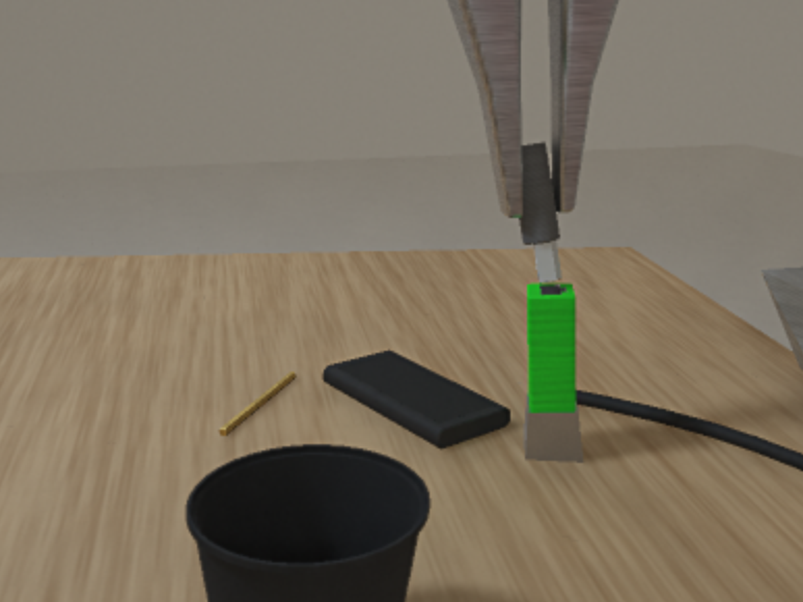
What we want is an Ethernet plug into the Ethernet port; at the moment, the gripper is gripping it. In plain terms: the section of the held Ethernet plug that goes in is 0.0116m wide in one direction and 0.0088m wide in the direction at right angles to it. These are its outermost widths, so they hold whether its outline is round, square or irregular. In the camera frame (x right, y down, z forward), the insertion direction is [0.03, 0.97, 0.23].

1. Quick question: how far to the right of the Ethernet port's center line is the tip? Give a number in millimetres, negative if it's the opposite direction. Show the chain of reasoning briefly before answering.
Tip at (547, 280), Ethernet port at (550, 290)
Gap along the axis ≈ 2.8 mm
Pushed straight in, it lands at (547, 287)
Its miss has a component of 3.0 px left
Scale that way ≈ 2.62 px/mm
Offset = 3.0 / 2.62 = 1.1 mm
Answer: -1.1
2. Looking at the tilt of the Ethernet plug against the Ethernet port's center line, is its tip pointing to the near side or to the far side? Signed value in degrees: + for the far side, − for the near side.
-9
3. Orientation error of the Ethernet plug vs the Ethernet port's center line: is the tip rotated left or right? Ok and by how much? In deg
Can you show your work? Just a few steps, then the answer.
Tip at (547, 280)
50 mm back along its center line: (528, 151)
If it were straight, that would be at (545, 151)
The difference has a component of 18.1 px left
At about 2.66 px/mm, that's 18.1 / 2.66 = 6.8 mm
Its back end leans asin(6.8 / 50) = 8° that way, so its tip points right
Answer: right, 8 degrees
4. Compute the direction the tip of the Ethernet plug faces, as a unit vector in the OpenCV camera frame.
[0.15, 0.99, 0.06]
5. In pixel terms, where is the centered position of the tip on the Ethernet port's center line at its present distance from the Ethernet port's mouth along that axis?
(550, 283)
